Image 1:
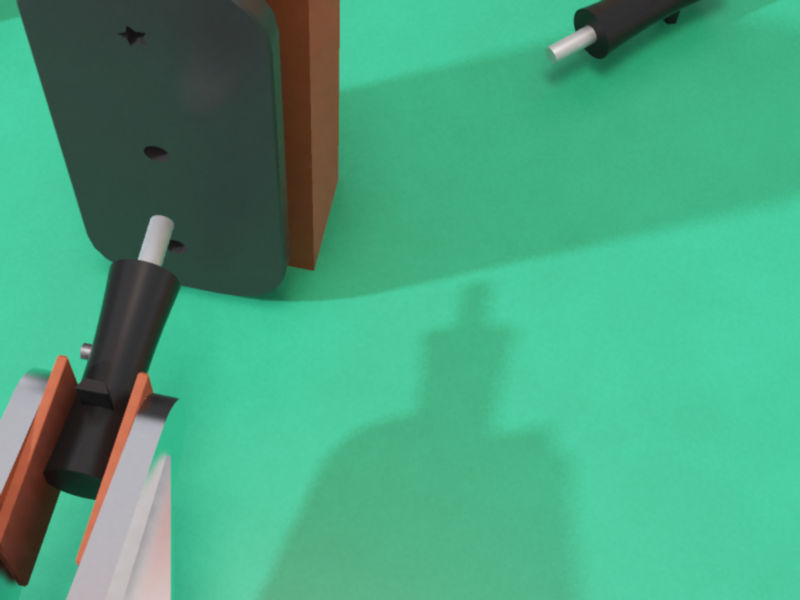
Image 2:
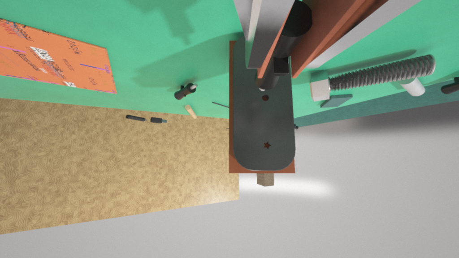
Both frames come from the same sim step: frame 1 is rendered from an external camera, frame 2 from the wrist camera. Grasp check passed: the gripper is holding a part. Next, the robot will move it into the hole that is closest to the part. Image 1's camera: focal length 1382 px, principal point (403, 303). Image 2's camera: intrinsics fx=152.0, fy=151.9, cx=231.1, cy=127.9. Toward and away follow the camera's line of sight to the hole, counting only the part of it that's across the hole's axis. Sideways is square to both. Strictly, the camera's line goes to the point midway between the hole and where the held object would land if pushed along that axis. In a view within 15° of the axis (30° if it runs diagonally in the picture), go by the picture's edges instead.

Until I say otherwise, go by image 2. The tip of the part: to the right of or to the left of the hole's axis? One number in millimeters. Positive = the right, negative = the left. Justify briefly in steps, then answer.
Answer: Leading end at (262, 87), hole at (265, 97)
Gap along the axis ≈ 10.3 mm
Pushed straight in, it lands at (259, 94)
Its miss has a component of 6.9 px to the left
Scale that way ≈ 1.7 px/mm
Offset = 6.9 / 1.7 = 4.1 mm
Answer: -4.1

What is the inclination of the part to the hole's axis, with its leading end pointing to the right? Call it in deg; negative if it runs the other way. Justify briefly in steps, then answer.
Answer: Leading end at (262, 87)
30 mm back along its center line: (278, 50)
If it were straight, that would be at (279, 50)
The difference has a component of 1.5 px to the left
At about 3.05 px/mm, that's 1.5 / 3.05 = 0.5 mm
Its rear end leans asin(0.5 / 30) = 1° that way, so its leading end points to the right
Answer: +1
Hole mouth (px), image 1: (156, 154)
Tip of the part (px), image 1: (162, 221)
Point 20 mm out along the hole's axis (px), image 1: (118, 266)
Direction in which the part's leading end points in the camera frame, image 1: [0.18, -0.87, 0.47]
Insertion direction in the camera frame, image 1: [0.20, -0.86, 0.47]
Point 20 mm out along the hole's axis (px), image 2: (274, 82)
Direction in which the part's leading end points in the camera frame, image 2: [0.03, 0.14, 0.99]
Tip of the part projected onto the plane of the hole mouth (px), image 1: (181, 165)

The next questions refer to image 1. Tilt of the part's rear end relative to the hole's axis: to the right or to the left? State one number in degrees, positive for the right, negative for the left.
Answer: +1
